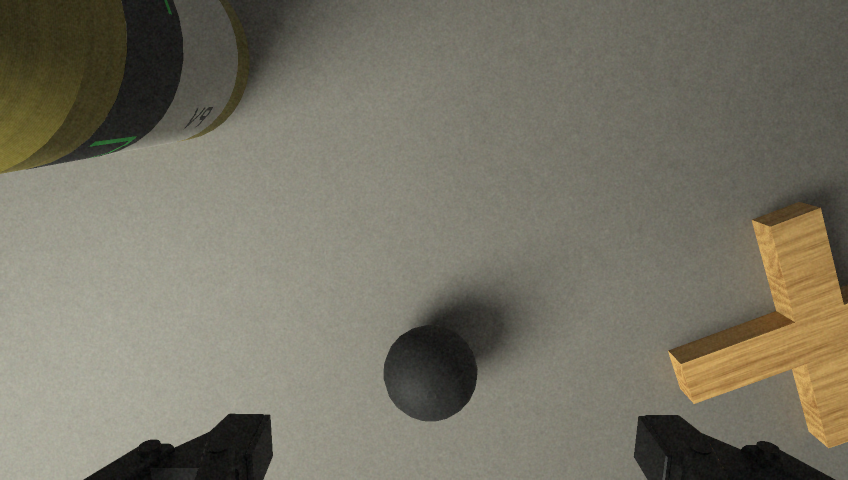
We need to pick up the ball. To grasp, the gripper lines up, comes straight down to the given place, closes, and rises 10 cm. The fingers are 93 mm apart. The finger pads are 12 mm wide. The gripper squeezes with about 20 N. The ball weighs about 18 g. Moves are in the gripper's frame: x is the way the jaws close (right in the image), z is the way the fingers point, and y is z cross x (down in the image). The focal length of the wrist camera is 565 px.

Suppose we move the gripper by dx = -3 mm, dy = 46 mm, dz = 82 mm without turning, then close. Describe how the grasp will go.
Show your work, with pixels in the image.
Open fingertips: (319, 420) and (542, 420)
Their height above the table: 24 mm
Way in: clear.
The fingers overlap it by 9 mm from their tips.
They meet a corner or a slope.
That's too steep for friction to hold.
Answer: It slips out as the fingers close.

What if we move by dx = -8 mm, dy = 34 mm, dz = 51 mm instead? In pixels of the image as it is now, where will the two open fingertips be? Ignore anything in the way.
(290, 436) and (550, 437)

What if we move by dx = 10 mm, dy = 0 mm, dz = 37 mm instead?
(333, 367) and (623, 369)

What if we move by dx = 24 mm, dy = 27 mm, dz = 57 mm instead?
(380, 411) and (634, 412)

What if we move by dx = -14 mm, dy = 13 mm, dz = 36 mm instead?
(257, 404) and (545, 405)

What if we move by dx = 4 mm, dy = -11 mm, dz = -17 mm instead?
(269, 433) and (687, 434)
